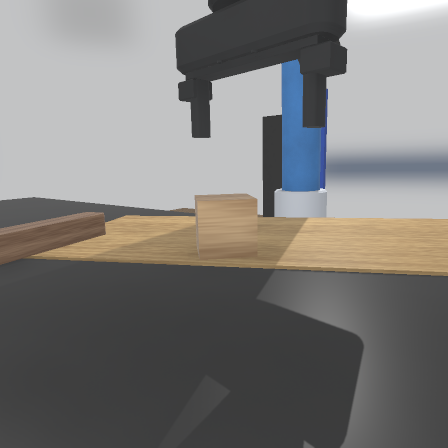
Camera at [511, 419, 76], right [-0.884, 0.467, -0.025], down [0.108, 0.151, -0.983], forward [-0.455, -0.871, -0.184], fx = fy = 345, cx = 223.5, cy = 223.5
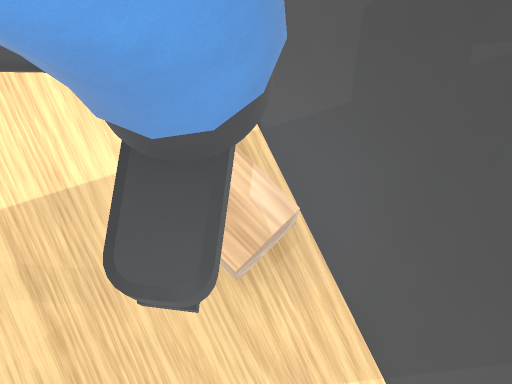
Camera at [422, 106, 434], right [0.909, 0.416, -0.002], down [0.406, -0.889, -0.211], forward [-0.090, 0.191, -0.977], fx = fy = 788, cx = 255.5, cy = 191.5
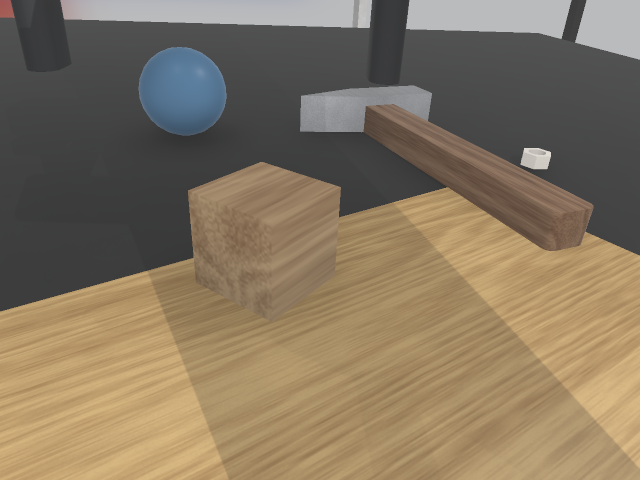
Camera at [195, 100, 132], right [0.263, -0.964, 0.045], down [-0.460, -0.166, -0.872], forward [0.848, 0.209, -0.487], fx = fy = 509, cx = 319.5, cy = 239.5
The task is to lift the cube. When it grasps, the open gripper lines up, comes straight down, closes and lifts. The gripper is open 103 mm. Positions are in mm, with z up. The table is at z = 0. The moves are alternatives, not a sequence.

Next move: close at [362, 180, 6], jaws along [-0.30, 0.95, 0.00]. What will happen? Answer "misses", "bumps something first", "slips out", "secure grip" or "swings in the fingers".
slips out

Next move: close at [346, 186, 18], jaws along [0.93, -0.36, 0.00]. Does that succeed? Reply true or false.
false

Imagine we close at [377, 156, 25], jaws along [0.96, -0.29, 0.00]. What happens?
It's held firmly, and lifts cleanly.

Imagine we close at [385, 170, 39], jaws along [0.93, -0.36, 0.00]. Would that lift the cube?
Yes.

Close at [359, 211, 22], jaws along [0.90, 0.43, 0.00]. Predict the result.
The fingers miss it, and close on air.

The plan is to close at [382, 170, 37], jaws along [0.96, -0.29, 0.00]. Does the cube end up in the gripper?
Yes

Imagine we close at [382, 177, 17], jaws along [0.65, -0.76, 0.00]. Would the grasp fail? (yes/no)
no

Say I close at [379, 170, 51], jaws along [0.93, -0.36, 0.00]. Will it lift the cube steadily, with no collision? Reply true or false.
false

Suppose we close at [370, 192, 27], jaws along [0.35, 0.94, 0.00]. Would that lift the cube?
Yes

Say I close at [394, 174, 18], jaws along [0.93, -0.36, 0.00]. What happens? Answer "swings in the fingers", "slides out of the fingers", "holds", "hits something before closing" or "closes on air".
holds
